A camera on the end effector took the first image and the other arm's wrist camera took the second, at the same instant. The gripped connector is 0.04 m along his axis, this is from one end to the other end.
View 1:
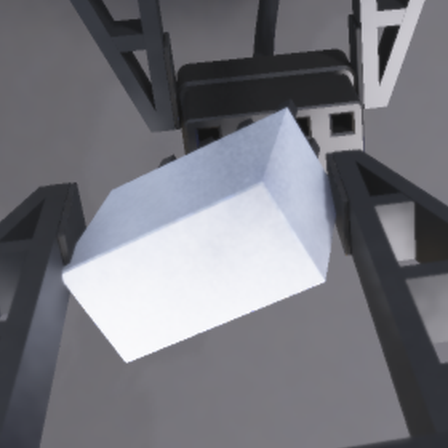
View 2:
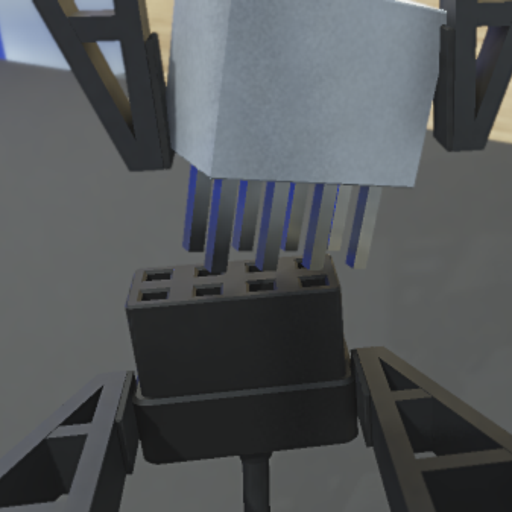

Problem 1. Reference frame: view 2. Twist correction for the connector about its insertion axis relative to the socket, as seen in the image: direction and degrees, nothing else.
clockwise 25°
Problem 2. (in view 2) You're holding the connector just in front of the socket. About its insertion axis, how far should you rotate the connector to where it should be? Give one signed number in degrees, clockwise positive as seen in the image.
+25°
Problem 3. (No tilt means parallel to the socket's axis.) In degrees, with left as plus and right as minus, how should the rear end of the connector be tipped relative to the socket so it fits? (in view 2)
+13°
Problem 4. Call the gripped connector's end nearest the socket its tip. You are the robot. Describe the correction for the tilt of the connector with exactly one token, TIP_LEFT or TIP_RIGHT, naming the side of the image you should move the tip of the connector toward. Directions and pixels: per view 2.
TIP_RIGHT
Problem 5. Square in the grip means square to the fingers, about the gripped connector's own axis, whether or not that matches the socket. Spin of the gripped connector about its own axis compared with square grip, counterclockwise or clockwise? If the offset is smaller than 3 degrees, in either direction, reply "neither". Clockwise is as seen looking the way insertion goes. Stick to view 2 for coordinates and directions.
counterclockwise
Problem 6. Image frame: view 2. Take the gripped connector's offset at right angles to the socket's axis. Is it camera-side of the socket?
Yes.
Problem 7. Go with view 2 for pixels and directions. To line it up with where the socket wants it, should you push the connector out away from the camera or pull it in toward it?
Push out
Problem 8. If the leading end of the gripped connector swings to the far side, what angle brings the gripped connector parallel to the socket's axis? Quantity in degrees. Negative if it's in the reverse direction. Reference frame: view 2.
0
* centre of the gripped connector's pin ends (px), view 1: (240,154)
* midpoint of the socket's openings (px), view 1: (278,151)
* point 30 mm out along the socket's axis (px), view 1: (297,232)
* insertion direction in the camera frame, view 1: [-0.17, -0.43, 0.88]
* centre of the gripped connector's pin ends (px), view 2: (277,257)
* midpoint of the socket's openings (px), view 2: (234,277)
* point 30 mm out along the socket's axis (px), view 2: (210,77)
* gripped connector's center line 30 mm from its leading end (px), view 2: (308,55)
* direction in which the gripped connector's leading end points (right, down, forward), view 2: [-0.21, 0.88, 0.42]
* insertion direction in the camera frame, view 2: [0.02, 0.88, 0.47]
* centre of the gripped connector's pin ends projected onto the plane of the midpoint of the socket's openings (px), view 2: (279,278)
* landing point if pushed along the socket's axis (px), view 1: (239,146)
